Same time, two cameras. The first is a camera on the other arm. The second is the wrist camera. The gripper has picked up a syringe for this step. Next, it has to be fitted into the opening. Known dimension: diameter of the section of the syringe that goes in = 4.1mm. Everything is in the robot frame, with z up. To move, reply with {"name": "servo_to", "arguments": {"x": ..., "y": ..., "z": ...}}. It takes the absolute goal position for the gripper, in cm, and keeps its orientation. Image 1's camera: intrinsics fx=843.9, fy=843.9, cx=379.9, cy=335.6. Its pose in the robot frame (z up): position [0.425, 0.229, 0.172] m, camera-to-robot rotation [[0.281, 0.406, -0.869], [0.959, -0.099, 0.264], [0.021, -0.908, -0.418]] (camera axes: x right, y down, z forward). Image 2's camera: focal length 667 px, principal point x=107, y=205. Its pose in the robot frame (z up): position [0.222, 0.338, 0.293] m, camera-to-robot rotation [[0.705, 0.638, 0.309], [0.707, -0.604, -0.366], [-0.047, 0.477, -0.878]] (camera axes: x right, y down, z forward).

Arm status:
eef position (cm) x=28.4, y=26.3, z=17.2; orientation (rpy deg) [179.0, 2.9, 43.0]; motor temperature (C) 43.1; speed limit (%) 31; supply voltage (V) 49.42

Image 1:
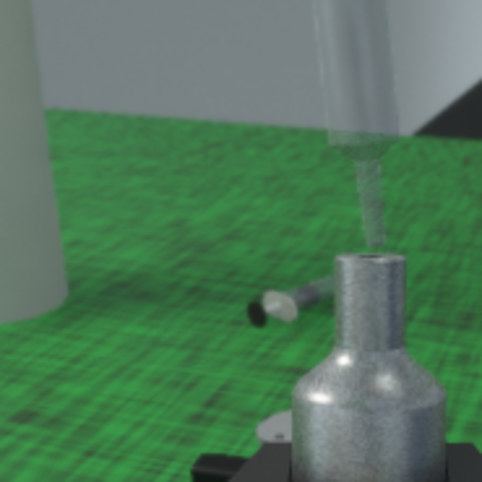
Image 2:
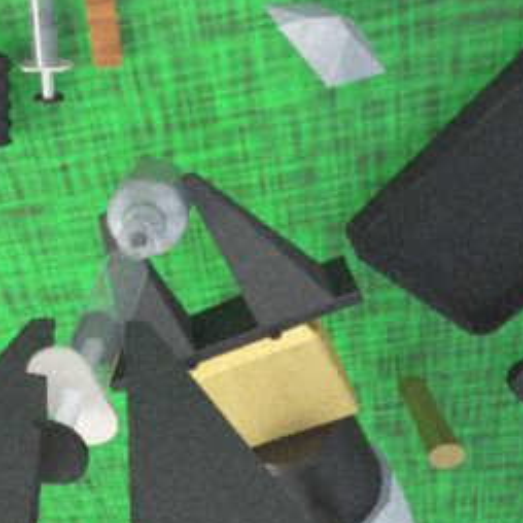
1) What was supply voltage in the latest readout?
49.42 V
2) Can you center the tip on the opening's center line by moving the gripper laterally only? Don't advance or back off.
{"name": "servo_to", "arguments": {"x": 28.5, "y": 26.2, "z": 17.2}}
